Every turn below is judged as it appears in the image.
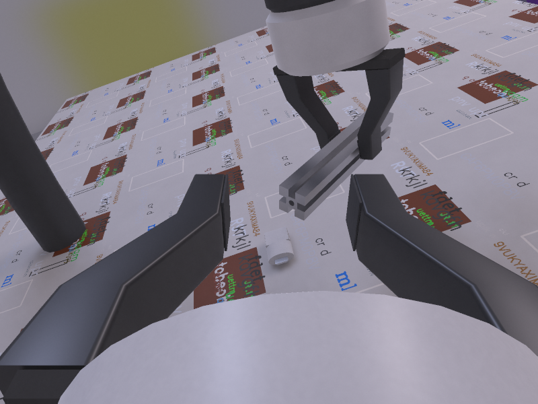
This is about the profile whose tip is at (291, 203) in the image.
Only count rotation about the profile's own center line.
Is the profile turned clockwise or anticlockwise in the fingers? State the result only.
clockwise
